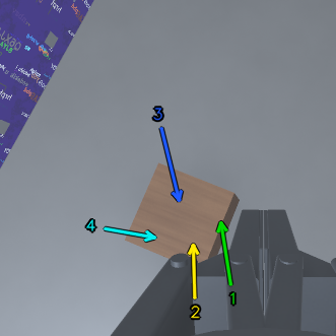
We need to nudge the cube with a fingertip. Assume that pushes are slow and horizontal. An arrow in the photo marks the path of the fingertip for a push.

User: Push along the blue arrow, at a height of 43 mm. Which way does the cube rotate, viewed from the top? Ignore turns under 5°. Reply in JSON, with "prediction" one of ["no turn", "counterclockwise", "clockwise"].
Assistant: {"prediction": "counterclockwise"}
